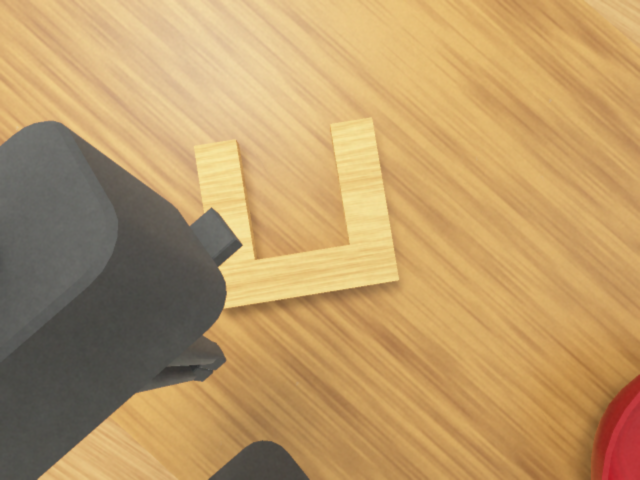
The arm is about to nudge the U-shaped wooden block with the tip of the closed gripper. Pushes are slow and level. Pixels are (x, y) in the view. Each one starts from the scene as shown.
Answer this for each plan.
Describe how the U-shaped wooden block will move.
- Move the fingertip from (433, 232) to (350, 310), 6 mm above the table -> It slides, and turns clockwise by about 25° (seen from above).
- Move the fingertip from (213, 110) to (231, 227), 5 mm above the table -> It slides, and turns counterclockwise by about 30° (seen from above).
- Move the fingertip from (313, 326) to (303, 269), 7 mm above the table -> It slides along with almost no turn.
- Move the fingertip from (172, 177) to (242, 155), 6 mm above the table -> It slides, and turns clockwise by about 20° (seen from above).
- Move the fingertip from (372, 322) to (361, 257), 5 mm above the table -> It slides, and turns counterclockwise by about 15° (seen from above).
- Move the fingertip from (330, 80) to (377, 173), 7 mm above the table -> It slides, and turns clockwise by about 25° (seen from above).
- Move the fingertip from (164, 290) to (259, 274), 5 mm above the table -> It slides, and turns counterclockwise by about 10° (seen from above).
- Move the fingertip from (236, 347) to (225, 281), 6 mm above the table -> It slides, and turns clockwise by about 15° (seen from above).
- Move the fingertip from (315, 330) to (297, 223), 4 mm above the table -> It slides along with almost no turn.
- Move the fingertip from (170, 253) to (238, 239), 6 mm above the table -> It slides along with almost no turn.
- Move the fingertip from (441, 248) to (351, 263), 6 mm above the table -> It slides, and turns clockwise by about 15° (seen from above).
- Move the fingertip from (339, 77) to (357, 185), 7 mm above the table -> It slides, and turns clockwise by about 20° (seen from above).
